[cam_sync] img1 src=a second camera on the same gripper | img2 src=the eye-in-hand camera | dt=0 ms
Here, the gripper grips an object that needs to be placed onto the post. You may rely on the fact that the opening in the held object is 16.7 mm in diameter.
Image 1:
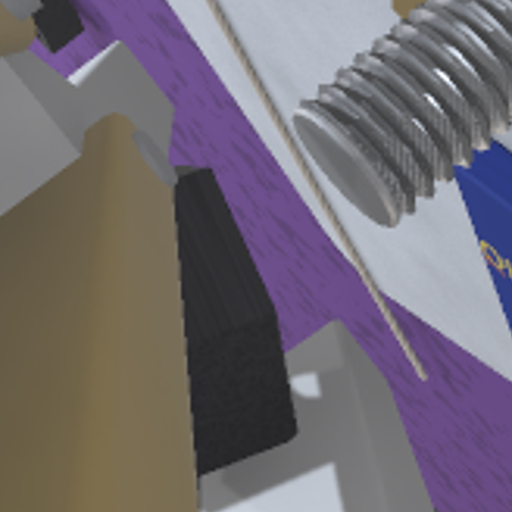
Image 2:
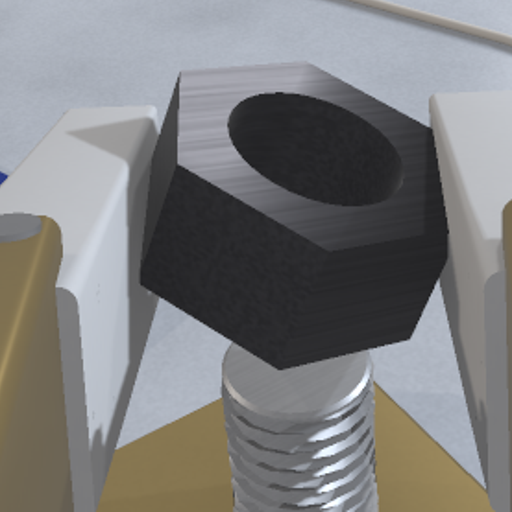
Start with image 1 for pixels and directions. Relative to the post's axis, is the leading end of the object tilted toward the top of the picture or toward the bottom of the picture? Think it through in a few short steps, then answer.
Leading end at (236, 293)
10 mm back along its center line: (137, 329)
If it were straight, that would be at (155, 362)
The difference has a component of 36.5 px toward the top of the picture
At about 10.79 px/mm, that's 36.5 / 10.79 = 3.4 mm
Its rear end leans asin(3.4 / 10) = 20° that way, so its leading end points toward the bottom of the picture
Answer: Down
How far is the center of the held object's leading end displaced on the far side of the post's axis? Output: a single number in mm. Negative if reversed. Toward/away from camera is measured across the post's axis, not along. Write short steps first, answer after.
Image 1: leading end at (236, 293), post at (340, 170)
Image 2: leading end at (271, 260), post at (296, 361)
Let g be the gap along the axis, d the offset away from image 1's camera, and s the offset downward in image 1
s ≈ 2.5 mm
In image 1 it looks 15.1 mm out along the axis: 0.98 g + 0.21 d = 15.1
In image 2 it looks 9.3 mm out along the axis: 0.74 g + 0.66 d - 0.15 s = 9.3
Solving: g = 16.1 mm, d = -3.4 mm
Answer: -3.4
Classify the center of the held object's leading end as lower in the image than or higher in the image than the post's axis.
Lower
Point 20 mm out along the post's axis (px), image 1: (187, 300)
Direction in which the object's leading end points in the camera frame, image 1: [0.93, -0.31, 0.20]
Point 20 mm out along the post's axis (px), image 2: (285, 202)
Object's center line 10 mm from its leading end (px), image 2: (304, 177)
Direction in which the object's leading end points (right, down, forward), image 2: [-0.30, 0.84, 0.45]
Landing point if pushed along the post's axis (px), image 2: (281, 389)
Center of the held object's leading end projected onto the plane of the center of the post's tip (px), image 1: (363, 185)
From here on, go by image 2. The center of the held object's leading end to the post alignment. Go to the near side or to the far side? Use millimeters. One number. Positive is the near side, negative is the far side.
-3.9
